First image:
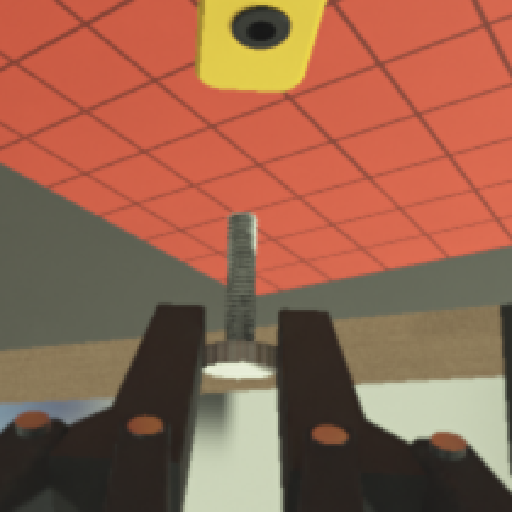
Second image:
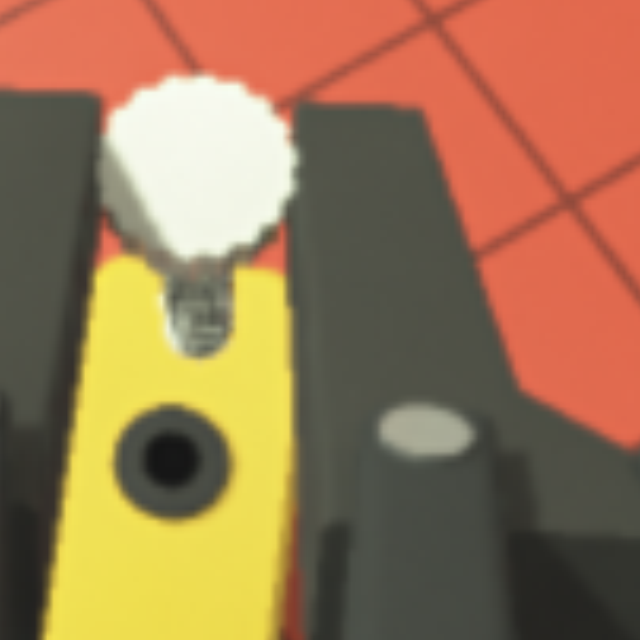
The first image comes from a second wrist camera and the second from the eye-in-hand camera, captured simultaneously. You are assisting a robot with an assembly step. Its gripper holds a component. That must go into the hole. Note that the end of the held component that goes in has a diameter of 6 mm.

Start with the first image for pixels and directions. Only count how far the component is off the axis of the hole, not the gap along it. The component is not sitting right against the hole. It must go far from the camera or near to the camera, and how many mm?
Far from the camera, by 1.2 mm.
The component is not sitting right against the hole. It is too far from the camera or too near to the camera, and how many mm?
Too near to the camera, by 1.2 mm.
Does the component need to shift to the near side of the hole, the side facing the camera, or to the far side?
far
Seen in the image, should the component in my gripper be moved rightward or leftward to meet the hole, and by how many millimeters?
Rightward, 2.8 mm
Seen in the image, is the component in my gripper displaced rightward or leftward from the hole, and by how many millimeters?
Leftward, 2.8 mm
